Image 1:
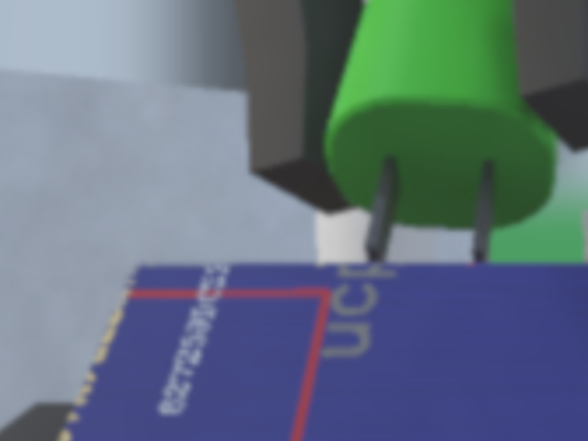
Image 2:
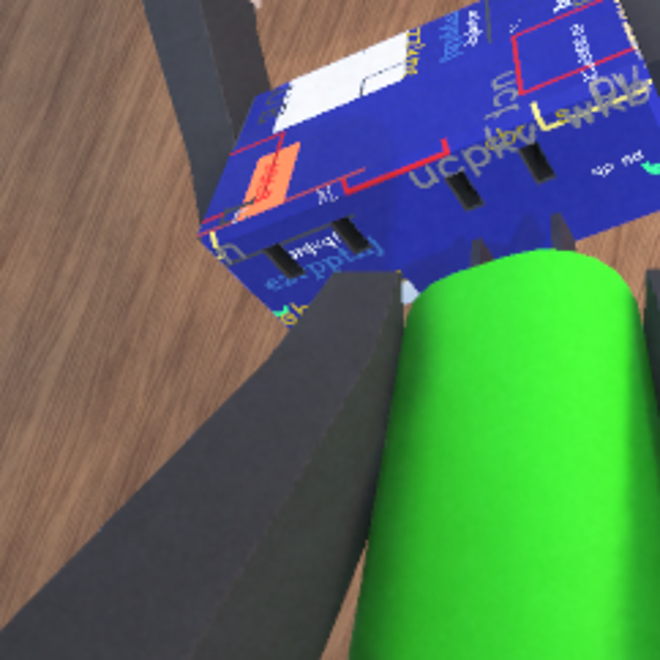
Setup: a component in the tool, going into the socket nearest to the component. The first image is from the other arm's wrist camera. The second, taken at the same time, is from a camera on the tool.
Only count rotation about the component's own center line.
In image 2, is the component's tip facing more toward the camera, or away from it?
away

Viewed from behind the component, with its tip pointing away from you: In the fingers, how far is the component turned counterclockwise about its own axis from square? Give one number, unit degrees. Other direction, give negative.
23
